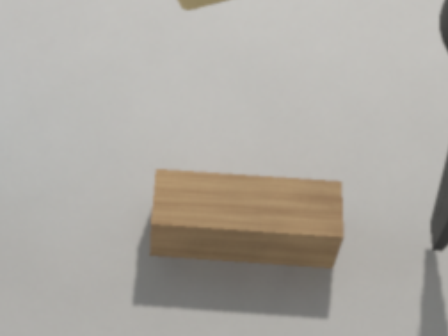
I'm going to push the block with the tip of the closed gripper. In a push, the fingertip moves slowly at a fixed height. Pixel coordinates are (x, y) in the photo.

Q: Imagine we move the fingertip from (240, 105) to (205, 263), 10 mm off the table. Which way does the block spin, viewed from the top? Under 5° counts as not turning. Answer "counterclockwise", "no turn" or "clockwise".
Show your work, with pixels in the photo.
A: In the photo, it goes mostly down.
The center of mass is at (244, 218).
The push's line passes left of the center of mass.
Pushing down, left of the center of mass, turns it counterclockwise.
Answer: counterclockwise
